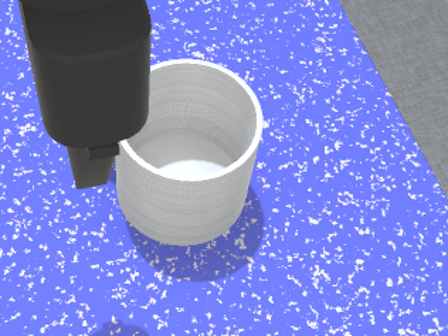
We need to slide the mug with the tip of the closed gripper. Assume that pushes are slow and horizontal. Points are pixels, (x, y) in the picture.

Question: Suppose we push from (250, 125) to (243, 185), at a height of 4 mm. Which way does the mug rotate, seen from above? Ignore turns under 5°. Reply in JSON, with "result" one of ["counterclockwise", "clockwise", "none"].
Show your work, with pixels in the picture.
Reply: In the picture, it goes mostly down.
The center of mass is at (175, 156). Projected to the push's height, it's at (173, 180).
The push's line passes right of the center of mass.
Pushing down, right of the center of mass, turns it clockwise.
Answer: {"result": "clockwise"}
